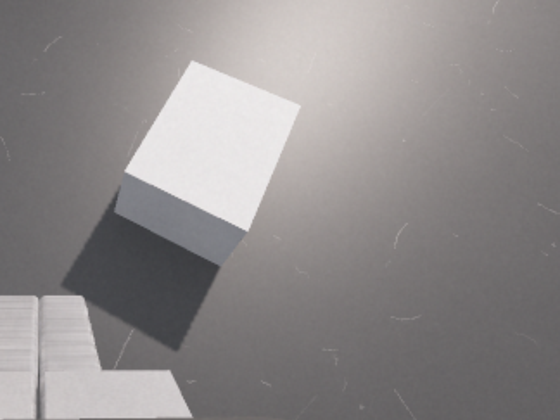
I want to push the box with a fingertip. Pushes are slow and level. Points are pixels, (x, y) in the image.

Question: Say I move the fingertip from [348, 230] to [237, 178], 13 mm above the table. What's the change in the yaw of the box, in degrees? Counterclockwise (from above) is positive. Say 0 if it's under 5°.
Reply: 0
